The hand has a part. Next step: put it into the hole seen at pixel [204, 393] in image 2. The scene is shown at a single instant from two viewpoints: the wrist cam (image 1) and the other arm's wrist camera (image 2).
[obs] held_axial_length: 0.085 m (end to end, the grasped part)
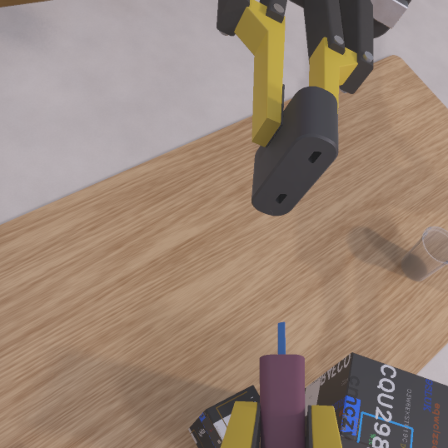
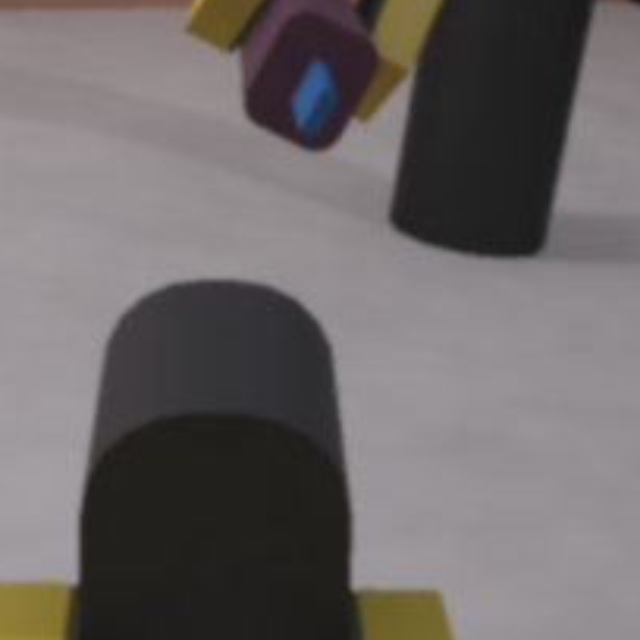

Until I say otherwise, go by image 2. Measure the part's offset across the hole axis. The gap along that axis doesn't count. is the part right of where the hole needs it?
yes
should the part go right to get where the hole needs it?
no
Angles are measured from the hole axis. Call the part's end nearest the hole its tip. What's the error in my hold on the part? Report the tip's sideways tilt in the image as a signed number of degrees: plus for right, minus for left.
2°
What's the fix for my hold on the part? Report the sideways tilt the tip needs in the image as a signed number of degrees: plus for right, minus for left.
-2°
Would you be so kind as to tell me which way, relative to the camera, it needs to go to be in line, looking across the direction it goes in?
Away from the camera
